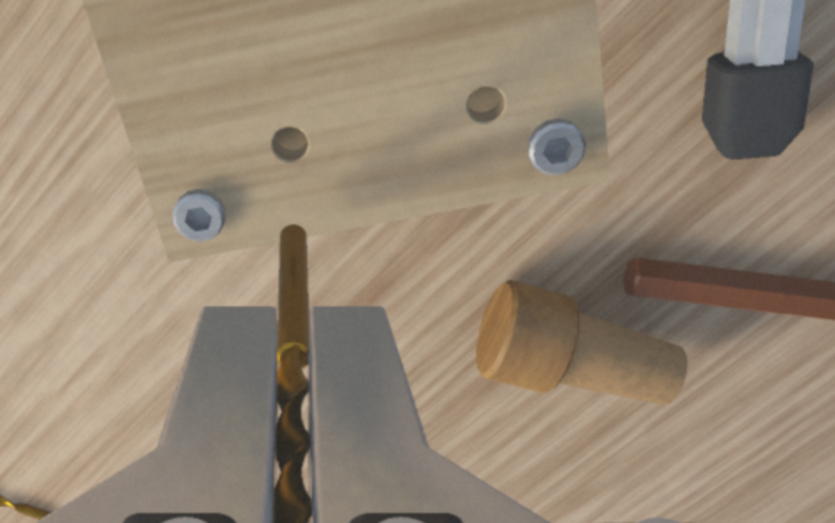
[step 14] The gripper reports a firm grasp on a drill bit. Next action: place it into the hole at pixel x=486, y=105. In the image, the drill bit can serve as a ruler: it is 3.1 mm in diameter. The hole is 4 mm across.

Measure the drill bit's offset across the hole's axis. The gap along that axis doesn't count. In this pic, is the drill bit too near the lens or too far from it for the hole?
Too far
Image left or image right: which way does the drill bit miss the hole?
Image left
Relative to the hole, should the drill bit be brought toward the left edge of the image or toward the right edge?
It should be brought toward the right edge.
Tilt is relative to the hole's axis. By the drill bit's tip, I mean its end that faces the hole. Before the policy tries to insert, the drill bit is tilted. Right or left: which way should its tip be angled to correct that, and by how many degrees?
Right, 3 degrees
